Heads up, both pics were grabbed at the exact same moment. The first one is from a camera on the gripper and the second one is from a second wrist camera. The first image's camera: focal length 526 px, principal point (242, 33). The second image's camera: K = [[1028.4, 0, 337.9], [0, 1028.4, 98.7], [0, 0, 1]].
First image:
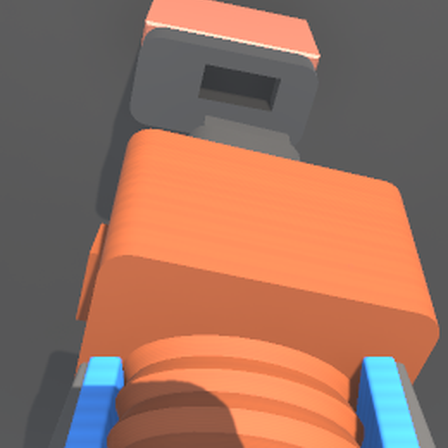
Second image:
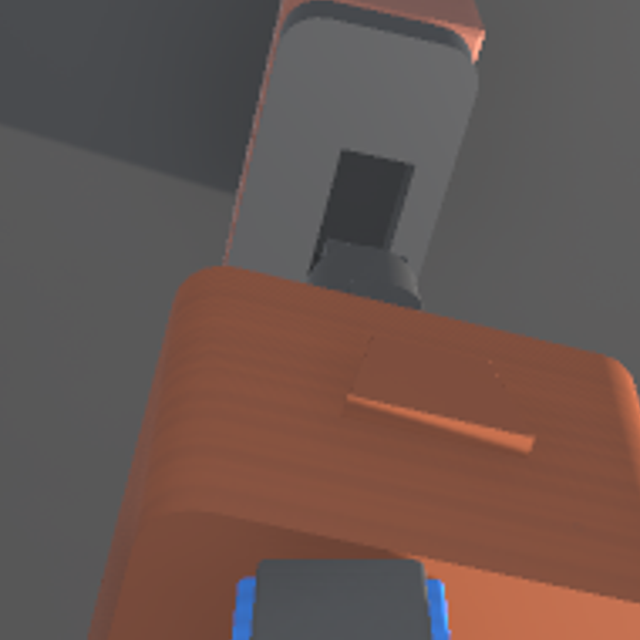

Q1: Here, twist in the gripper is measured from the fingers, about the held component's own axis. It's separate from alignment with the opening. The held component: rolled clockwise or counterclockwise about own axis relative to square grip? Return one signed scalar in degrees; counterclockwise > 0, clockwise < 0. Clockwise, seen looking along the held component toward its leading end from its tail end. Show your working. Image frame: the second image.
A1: Across its leading end, its midline runs from (307, 305) to (380, 322)
Square in the fingers, that would run from (305, 313) to (381, 313)
So it's rolled about 15° clockwise
=> -15
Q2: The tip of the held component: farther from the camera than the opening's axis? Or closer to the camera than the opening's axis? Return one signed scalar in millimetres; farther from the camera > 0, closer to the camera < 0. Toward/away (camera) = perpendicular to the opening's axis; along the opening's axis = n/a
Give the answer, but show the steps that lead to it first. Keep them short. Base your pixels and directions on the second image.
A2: The second image: leading end at (343, 313), opening at (360, 221)
The first image: leading end at (242, 140), opening at (239, 88)
Let g be the gap along the axis, d the offset away from the second image's camera, and s the offset to the right in the second image
s ≈ -2.8 mm
In the second image it looks 13.6 mm out along the axis: 0.5 g + 0.86 d + 0.01 s = 13.6
In the first image it looks 0.1 mm across the axis (right is positive): 1.0 d + 0.02 s = 0.1
Solving: g = 27.0 mm, d = 0.2 mm
=> 0.2
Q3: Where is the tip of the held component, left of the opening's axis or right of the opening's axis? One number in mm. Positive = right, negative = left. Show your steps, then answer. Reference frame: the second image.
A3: Leading end at (343, 313), opening at (360, 221)
Gap along the axis ≈ 26.8 mm
Pushed straight in, it lands at (344, 222)
Its miss has a component of 16.4 px left
Scale that way ≈ 5.77 px/mm
Offset = 16.4 / 5.77 = 2.8 mm
=> -2.8
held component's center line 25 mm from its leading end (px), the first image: (242, 197)
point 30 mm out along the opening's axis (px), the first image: (241, 138)
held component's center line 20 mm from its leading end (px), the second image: (344, 400)
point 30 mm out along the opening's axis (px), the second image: (363, 325)
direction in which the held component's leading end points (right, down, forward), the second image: [0.00, -0.37, 0.93]
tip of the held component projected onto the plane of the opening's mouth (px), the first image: (239, 95)
